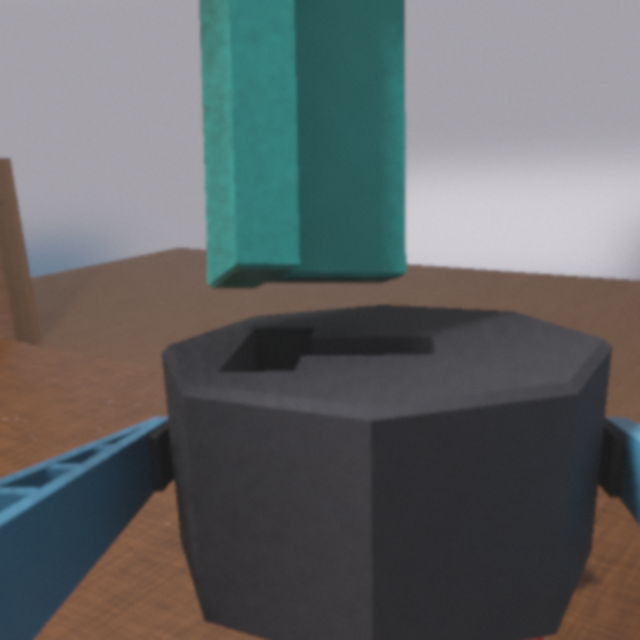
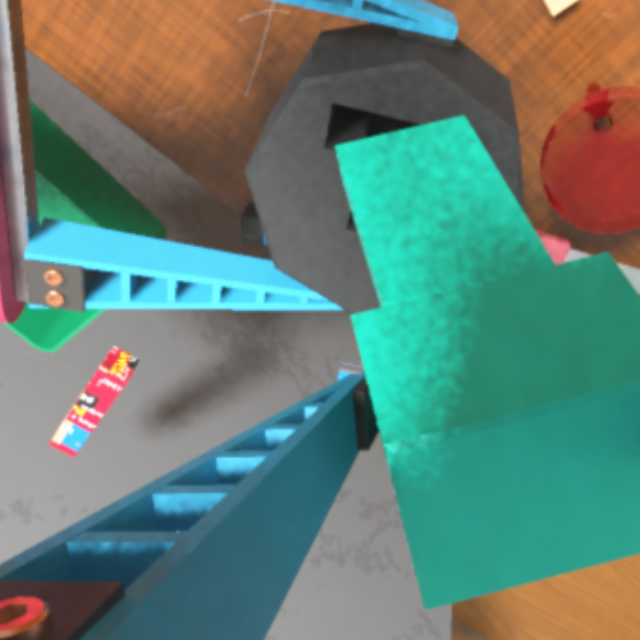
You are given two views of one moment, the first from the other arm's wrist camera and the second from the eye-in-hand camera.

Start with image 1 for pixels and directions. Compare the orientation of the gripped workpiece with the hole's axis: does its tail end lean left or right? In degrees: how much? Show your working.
Tip at (309, 280)
30 mm back along its center line: (306, 109)
If it were straight, that would be at (303, 101)
The difference has a component of 2.1 px right
At about 5.74 px/mm, that's 2.1 / 5.74 = 0.4 mm
Its tail end leans asin(0.4 / 30) = 1° that way, so its tip points left
Answer: right, 1 deg

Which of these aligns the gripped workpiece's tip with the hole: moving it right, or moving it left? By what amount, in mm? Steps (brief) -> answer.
Tip at (309, 280), hole at (334, 346)
Gap along the axis ≈ 11.0 mm
Pushed straight in, it lands at (311, 339)
Its miss has a component of 22.3 px left
Scale that way ≈ 5.45 px/mm
Offset = 22.3 / 5.45 = 4.1 mm
Answer: right, 4.1 mm

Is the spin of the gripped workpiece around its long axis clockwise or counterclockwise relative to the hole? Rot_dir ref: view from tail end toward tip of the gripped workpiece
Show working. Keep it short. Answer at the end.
Across its tip, its midline runs from (224, 279) to (390, 280)
Matched to the hole, that would run from (225, 283) to (396, 277)
So it's rolled about 22° counterclockwise
Answer: counterclockwise

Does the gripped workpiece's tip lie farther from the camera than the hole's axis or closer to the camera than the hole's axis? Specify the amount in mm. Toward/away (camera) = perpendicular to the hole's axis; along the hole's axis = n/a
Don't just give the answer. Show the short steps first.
Image 1: tip at (309, 280), hole at (334, 346)
Image 2: tip at (408, 188), hole at (384, 180)
Let g be the gap along the axis, d the offset away from image 1's camera, and s the offset to the right in image 1
s ≈ -4.1 mm
In image 1 it looks 12.1 mm out along the axis: 0.98 g + 0.22 d = 12.1
In image 2 it looks 6.5 mm across the axis (right is positive): 1.0 d = 6.5
Solving: g = 10.9 mm, d = 6.5 mm
Answer: farther, 6.5 mm

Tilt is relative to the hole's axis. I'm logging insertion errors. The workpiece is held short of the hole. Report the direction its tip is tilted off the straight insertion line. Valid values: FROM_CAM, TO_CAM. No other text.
TO_CAM
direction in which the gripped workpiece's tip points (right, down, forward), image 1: [0.02, 0.99, 0.10]
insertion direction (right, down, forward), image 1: [0.04, 0.94, 0.34]
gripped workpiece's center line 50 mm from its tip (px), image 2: (456, 300)
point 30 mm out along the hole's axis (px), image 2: (377, 234)
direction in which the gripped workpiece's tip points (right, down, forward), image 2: [-0.20, -0.67, 0.71]
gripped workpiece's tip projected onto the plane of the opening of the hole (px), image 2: (409, 169)

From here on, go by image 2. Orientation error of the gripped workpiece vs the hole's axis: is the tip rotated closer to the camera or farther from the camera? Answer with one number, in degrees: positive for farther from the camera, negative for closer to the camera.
-1
